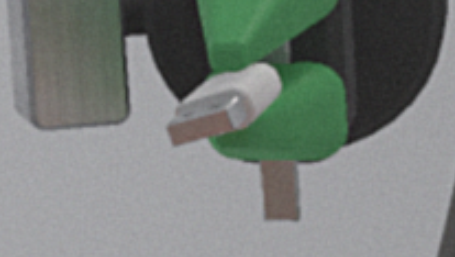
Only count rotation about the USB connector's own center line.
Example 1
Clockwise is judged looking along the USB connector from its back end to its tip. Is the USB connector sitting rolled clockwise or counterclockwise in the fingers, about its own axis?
Clockwise

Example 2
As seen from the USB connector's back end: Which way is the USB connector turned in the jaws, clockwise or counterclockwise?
Clockwise

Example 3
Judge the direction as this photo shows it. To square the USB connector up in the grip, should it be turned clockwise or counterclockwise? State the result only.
Clockwise
